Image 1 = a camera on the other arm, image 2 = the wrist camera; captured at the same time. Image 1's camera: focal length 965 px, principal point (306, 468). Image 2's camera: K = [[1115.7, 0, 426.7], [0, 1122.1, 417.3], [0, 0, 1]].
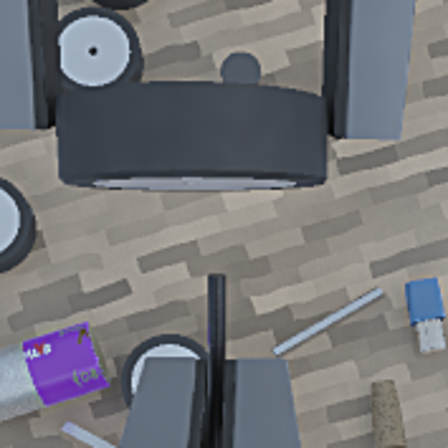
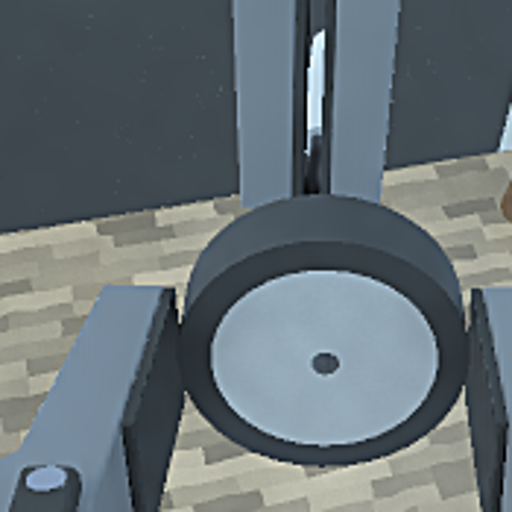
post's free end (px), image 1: (216, 275)
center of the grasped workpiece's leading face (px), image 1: (195, 184)
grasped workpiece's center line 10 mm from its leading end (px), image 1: (193, 125)
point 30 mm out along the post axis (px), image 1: (216, 98)
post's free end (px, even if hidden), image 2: (306, 256)
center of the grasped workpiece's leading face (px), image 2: (325, 312)
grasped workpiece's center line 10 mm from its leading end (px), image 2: (325, 349)
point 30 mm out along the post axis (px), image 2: (299, 338)
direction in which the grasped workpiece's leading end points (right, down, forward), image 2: [-0.07, -0.68, 0.73]
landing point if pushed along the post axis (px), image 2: (327, 272)
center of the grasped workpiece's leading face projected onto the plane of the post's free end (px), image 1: (196, 271)
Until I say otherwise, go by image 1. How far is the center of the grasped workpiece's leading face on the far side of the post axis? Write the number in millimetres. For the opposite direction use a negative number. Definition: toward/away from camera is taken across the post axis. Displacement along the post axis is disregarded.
+3.0
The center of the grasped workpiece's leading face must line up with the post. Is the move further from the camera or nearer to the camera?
nearer
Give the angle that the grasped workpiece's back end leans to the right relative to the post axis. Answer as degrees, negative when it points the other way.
-1
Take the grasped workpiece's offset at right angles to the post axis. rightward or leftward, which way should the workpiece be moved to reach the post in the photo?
rightward
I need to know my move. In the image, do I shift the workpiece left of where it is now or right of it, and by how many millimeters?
Right of it, 3.7 mm
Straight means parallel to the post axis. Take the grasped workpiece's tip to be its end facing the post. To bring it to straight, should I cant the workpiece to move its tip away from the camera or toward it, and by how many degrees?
Tip away from the camera, 9°
